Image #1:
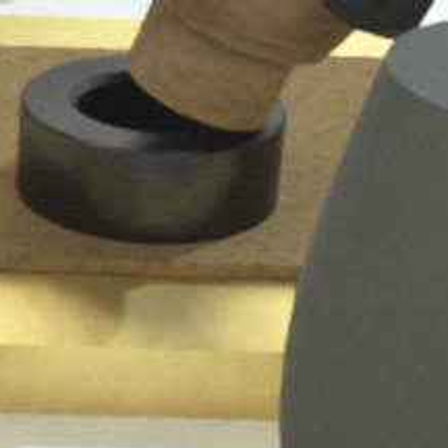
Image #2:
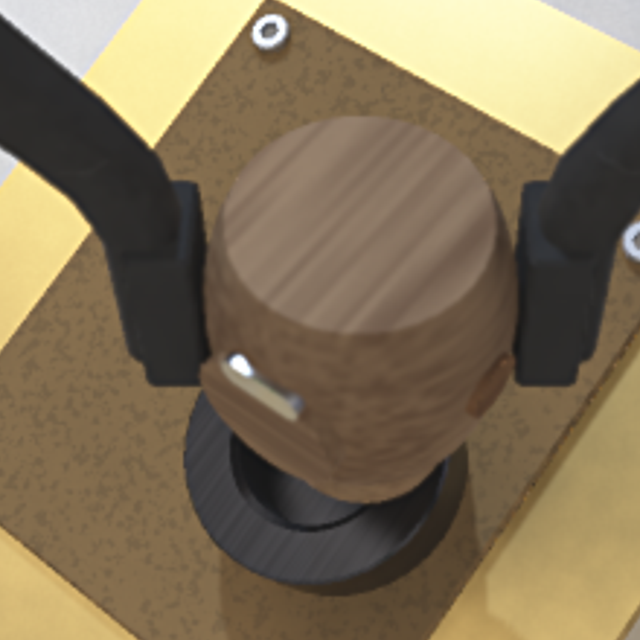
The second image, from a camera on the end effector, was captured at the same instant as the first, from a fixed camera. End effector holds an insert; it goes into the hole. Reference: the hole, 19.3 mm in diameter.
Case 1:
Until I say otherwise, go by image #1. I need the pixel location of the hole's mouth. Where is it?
[153, 100]
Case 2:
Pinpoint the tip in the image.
[194, 91]
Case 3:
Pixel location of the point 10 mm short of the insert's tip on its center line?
[229, 20]
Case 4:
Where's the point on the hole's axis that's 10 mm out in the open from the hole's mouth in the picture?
[159, 24]
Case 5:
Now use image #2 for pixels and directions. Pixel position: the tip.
[364, 431]
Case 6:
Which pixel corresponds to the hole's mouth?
[313, 444]
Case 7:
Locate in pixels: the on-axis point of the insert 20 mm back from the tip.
[362, 340]
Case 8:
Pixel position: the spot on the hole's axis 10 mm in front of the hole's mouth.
[288, 424]
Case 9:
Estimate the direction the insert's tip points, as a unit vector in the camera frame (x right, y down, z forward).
[0.00, 0.53, 0.85]
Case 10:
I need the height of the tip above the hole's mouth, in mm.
3.6
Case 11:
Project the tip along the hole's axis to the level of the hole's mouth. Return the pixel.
[371, 438]
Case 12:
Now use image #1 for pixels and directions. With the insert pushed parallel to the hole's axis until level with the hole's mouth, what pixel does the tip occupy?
[192, 118]
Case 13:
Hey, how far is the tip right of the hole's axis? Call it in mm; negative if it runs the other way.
5.1
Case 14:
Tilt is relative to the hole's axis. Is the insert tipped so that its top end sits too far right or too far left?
right
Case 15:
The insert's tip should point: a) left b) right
b
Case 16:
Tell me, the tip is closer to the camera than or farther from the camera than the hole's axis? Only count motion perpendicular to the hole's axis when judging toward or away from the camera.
closer
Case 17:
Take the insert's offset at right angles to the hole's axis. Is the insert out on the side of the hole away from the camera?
No
